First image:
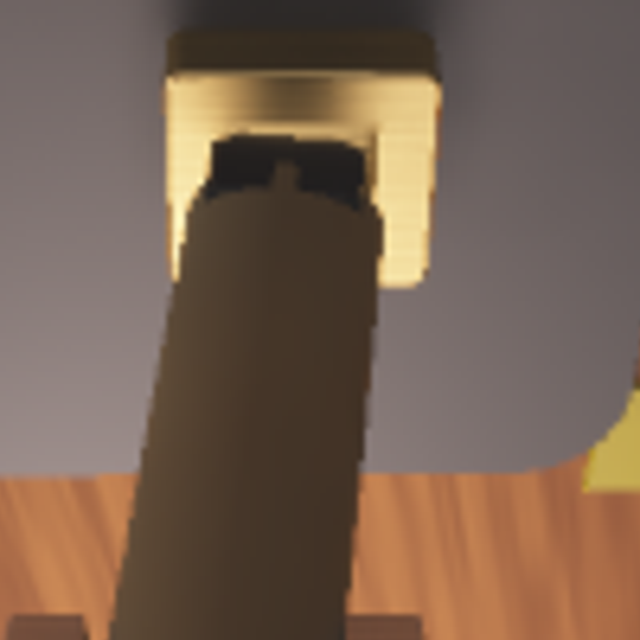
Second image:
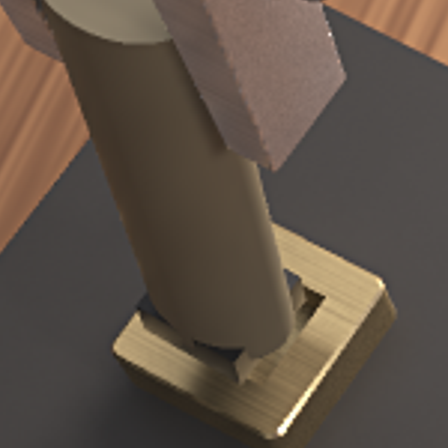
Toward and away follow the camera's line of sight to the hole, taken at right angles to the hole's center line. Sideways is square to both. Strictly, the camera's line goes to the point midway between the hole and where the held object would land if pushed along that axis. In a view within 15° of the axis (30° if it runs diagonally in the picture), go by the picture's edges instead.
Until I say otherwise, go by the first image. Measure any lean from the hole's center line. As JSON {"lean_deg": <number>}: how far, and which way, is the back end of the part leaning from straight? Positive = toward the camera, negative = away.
{"lean_deg": -3}
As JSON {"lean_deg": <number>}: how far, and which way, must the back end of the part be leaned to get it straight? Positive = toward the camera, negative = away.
{"lean_deg": 3}
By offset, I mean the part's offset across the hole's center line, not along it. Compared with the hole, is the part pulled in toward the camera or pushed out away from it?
Pulled in
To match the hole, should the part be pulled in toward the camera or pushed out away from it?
Pushed out
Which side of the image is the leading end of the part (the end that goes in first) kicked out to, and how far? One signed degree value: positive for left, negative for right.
-7°
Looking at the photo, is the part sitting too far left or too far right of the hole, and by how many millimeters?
Too far left, 0.7 mm
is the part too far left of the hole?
yes
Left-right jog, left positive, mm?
-0.7 mm
